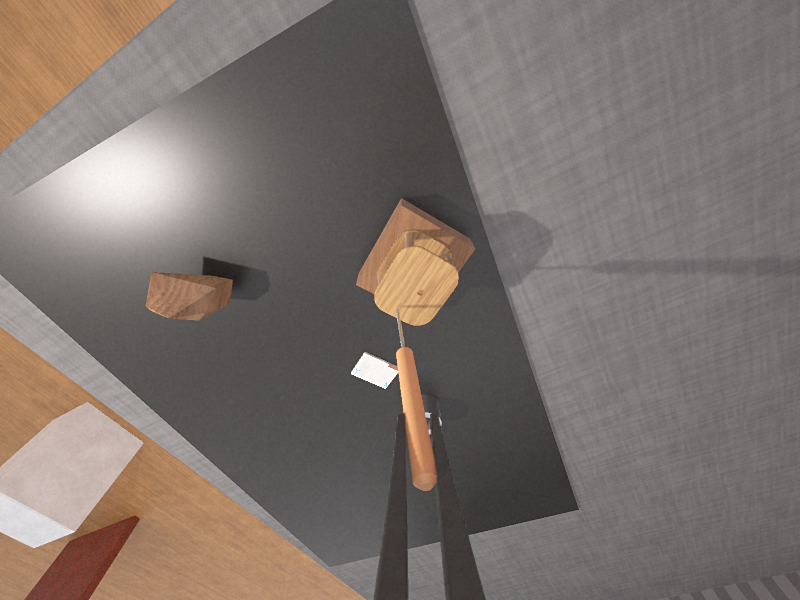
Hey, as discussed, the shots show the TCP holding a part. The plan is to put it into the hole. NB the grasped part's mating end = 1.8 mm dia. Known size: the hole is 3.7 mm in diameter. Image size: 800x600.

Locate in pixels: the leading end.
x=396, y=308

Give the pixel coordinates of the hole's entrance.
x=420, y=292

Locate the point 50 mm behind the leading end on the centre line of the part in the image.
x=406, y=367

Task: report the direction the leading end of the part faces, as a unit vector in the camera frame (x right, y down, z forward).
[-0.09, -0.48, 0.87]

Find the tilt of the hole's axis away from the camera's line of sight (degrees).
28°

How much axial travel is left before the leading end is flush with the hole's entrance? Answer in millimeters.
1.6 mm

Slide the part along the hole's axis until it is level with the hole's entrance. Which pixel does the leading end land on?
x=396, y=306

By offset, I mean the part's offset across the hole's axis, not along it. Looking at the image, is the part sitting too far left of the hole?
Yes

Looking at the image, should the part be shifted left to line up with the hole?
No

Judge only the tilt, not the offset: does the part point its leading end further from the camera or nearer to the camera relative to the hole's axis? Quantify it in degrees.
0°

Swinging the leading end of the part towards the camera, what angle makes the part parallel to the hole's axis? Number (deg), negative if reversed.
0

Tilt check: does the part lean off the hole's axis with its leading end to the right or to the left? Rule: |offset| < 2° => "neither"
Left

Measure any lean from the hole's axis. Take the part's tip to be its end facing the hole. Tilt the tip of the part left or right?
Right

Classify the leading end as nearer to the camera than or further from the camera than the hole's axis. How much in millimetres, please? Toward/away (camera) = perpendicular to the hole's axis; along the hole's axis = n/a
Further, 8.2 mm
